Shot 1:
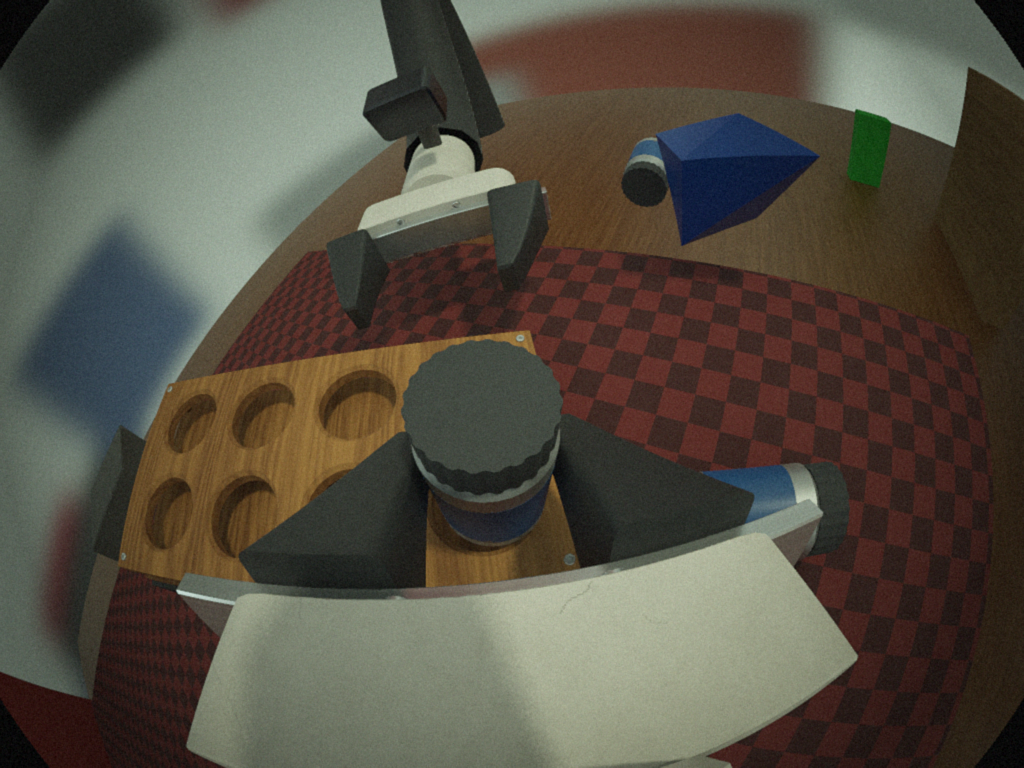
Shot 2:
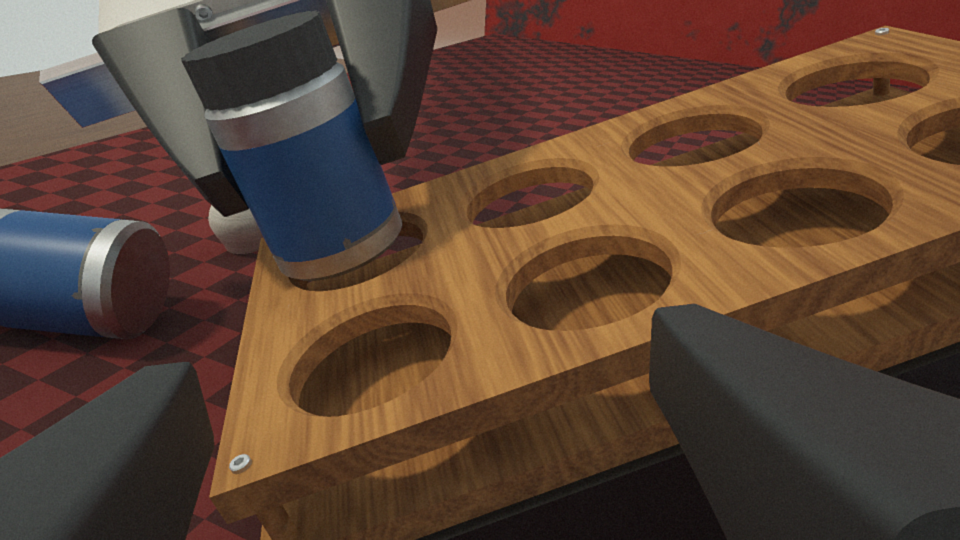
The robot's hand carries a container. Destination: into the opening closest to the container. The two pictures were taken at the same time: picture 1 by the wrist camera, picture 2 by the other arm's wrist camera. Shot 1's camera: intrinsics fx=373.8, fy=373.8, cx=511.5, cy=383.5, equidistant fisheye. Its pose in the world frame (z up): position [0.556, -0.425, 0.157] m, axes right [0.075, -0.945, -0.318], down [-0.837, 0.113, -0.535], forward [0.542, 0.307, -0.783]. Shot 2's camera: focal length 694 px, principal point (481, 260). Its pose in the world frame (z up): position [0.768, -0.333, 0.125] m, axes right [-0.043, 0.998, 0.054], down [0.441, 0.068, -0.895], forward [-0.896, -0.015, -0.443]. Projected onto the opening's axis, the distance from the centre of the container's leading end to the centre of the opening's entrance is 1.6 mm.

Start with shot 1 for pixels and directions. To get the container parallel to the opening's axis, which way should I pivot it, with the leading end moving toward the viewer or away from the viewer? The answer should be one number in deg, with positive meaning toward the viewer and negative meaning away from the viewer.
0
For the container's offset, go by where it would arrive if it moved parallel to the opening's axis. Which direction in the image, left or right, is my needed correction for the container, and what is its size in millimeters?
Left, 3.9 mm
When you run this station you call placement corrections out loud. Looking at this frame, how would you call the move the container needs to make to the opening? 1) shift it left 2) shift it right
1
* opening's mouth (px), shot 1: (482, 500)
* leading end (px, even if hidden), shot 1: (492, 497)
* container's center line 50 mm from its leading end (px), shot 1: (484, 425)
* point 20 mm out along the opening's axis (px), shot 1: (477, 478)
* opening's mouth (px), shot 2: (357, 248)
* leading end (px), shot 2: (343, 248)
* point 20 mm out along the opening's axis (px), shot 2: (331, 186)
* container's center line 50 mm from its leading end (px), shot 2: (270, 79)
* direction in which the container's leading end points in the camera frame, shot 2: [0.27, 0.83, 0.48]
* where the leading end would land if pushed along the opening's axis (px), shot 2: (345, 252)
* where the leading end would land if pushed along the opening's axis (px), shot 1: (493, 499)
